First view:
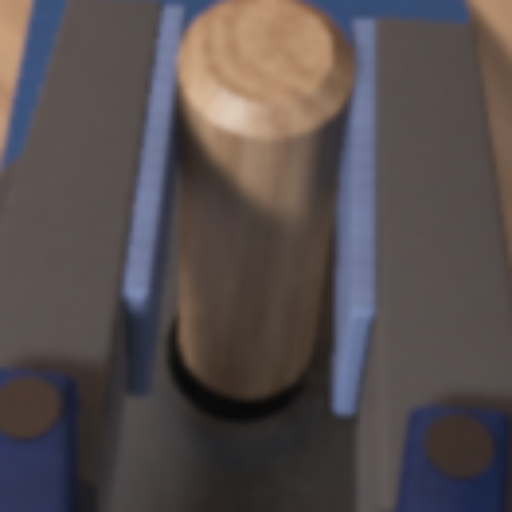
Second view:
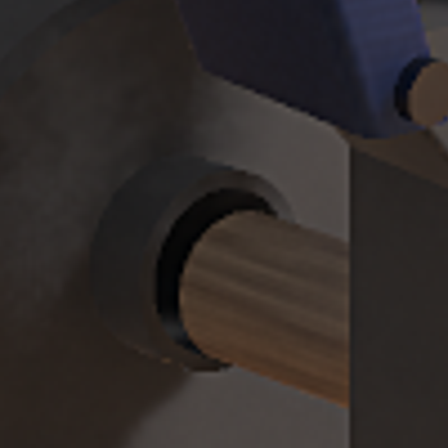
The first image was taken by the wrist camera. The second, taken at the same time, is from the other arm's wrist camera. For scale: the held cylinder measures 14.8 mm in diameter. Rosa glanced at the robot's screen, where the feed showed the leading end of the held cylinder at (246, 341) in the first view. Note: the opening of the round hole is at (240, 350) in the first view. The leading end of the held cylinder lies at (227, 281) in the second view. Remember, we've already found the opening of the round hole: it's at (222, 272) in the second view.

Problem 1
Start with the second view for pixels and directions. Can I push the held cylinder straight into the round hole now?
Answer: Yes. It's lined up and straight, so guide it straight in.
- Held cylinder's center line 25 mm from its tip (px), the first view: (254, 231)
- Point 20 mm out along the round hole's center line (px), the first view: (245, 266)
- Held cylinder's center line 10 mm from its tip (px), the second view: (294, 304)
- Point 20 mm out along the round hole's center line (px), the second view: (359, 319)
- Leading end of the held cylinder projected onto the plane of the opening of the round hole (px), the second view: (218, 278)
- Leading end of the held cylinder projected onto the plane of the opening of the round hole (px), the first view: (245, 347)
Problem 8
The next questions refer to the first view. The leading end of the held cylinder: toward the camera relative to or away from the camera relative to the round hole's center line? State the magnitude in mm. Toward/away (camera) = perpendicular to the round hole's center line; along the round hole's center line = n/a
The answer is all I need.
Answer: 0.5 mm away
